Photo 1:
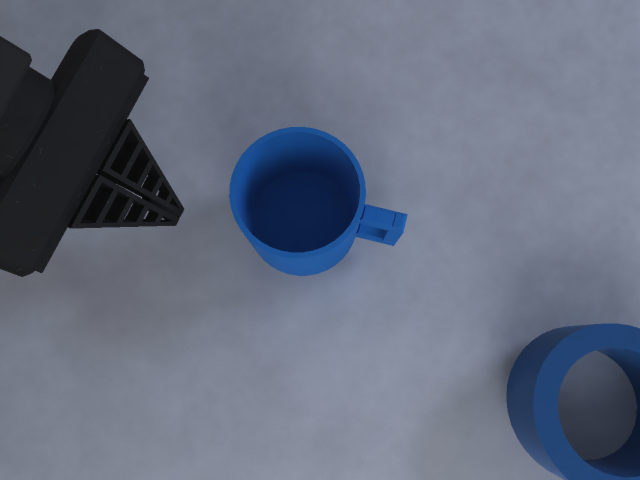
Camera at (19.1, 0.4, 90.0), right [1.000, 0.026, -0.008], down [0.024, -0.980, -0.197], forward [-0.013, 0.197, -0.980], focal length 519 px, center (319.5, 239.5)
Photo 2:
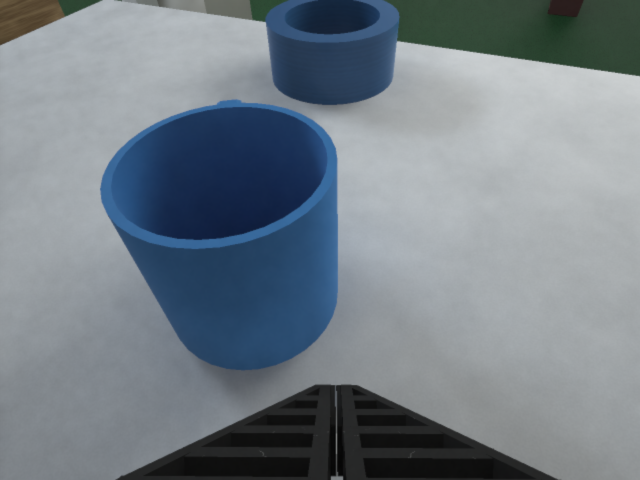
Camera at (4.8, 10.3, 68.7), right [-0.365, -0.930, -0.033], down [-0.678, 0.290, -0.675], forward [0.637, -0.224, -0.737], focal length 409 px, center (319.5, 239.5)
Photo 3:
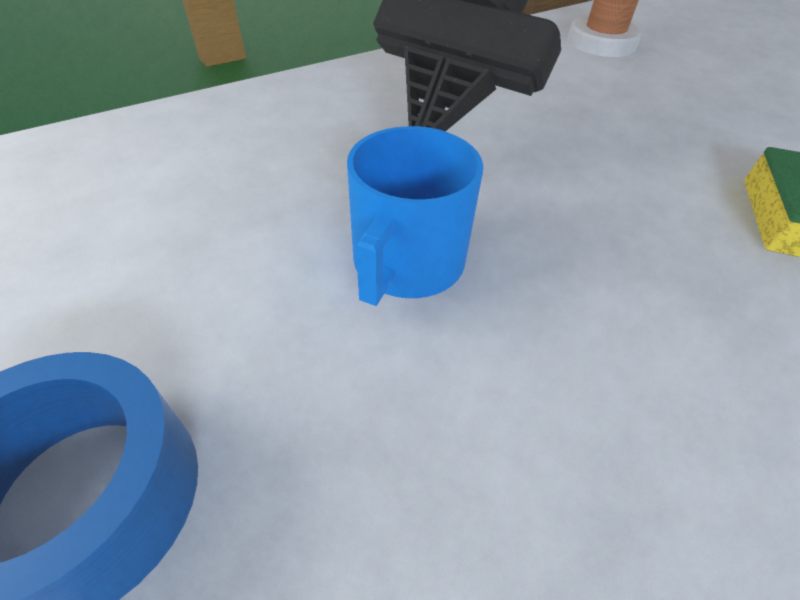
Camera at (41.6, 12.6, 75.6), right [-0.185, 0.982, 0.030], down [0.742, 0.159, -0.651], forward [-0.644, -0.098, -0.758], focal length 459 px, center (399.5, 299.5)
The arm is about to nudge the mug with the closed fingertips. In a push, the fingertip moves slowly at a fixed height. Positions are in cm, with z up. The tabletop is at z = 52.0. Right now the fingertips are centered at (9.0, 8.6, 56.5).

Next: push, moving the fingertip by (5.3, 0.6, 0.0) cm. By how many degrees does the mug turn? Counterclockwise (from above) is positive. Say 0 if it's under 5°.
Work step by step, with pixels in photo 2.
The push goes from (336, 405) to (267, 280).
In photo 2, it goes mostly up.
The center of mass is at (243, 238). Projected to the push's height, it's at (239, 220).
The push's line passes through the center of mass.
Pushing up, through the center of mass, slides it with almost no turn.
Answer: 0
